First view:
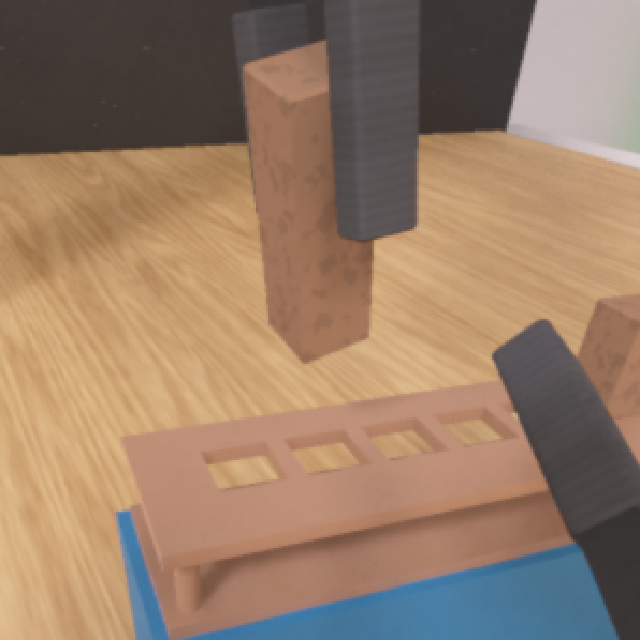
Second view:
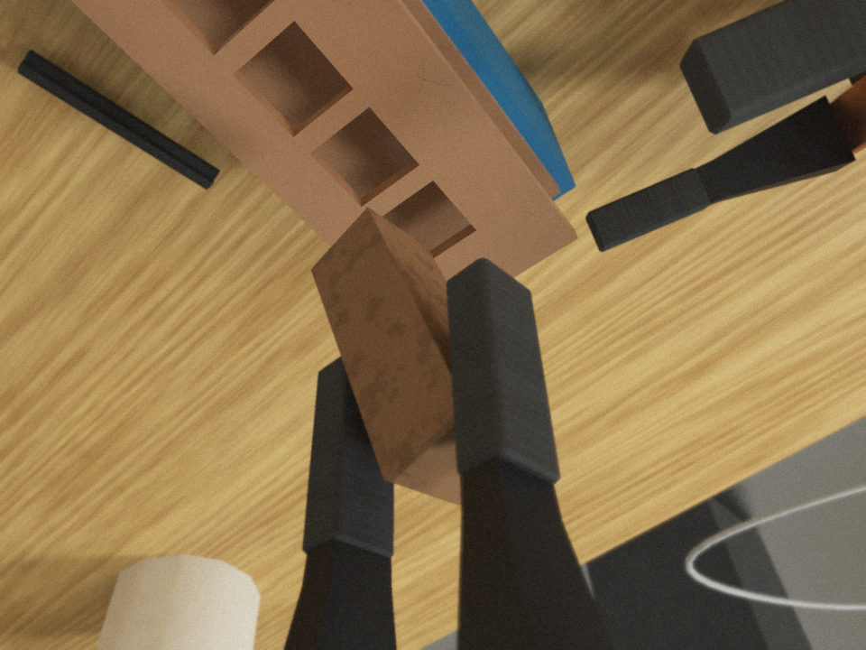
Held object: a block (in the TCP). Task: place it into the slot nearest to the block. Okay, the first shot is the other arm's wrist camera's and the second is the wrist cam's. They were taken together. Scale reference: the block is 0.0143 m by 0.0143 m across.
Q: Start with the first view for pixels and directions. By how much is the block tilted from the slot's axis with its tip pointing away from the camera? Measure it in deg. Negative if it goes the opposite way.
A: 15
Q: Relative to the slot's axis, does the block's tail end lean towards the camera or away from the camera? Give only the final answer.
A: Towards
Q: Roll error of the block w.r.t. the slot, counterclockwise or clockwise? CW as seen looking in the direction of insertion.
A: Counterclockwise
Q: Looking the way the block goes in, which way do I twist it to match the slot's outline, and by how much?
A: Clockwise, 7°
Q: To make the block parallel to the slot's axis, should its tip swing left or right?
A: Left
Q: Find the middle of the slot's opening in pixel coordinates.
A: x=326, y=451
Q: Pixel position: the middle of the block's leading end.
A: x=318, y=333
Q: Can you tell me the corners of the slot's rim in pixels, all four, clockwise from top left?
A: x=283, y=438, x=343, y=429, x=372, y=464, x=308, y=475
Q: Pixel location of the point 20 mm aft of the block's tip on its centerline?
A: x=315, y=236
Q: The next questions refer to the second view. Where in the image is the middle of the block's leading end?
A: x=369, y=256
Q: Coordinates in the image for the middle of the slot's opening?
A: x=365, y=159
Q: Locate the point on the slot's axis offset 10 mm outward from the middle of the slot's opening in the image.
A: x=363, y=185
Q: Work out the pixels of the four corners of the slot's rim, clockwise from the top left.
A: x=309, y=153, x=369, y=106, x=419, y=164, x=361, y=207
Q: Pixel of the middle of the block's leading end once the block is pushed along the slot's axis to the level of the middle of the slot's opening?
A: x=372, y=177
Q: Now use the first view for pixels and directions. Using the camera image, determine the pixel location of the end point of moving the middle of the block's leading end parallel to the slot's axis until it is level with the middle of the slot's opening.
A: x=308, y=450
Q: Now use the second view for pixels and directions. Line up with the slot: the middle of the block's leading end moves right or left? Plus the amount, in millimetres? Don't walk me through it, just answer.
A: 1.5 mm left
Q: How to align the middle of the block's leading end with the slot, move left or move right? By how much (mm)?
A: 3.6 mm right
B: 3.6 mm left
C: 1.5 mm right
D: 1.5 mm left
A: D
